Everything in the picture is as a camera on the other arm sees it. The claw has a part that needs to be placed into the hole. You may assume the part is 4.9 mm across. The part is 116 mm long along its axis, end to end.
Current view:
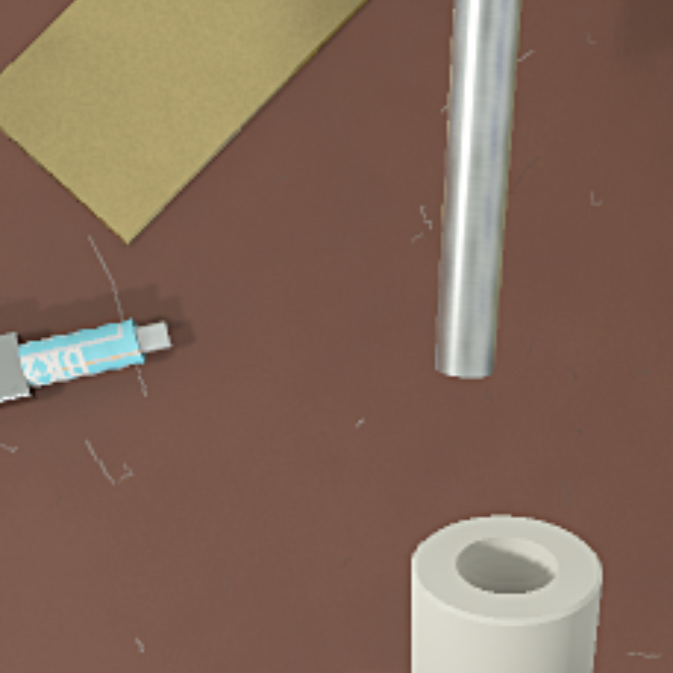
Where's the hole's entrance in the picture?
(507, 564)

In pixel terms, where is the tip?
(464, 369)

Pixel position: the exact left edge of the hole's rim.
(455, 562)

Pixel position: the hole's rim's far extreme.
(507, 537)

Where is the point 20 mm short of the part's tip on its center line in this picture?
(481, 103)

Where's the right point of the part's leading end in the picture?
(494, 371)

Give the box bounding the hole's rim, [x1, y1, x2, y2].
[455, 537, 557, 594]

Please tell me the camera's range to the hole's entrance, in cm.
11.7 cm

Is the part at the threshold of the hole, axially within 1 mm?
no

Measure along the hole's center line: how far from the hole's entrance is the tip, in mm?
18.8 mm

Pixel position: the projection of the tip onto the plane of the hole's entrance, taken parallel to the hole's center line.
(460, 561)

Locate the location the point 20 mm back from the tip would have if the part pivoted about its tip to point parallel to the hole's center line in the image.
(469, 112)

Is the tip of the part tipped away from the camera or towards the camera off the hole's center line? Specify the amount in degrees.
towards, 11.0°

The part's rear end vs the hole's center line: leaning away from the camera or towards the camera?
away

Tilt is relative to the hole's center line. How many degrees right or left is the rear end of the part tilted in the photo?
2.1° right.

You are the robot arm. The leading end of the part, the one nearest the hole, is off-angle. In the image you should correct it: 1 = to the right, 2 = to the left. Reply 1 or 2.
1
